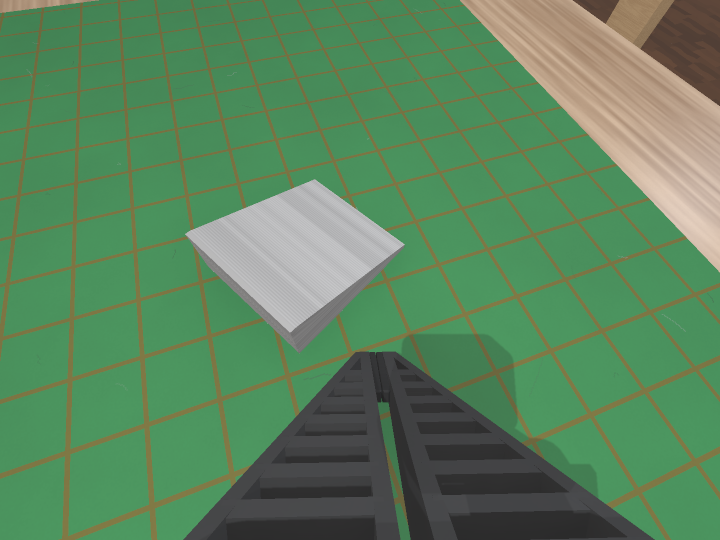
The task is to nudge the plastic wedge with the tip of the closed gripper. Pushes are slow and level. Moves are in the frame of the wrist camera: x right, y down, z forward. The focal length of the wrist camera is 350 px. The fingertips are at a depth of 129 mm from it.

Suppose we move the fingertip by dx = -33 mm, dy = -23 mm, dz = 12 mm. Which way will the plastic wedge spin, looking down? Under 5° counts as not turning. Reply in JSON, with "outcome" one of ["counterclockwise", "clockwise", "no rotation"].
{"outcome": "clockwise"}

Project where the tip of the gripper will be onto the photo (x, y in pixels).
[291, 291]

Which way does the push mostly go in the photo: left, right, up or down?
left
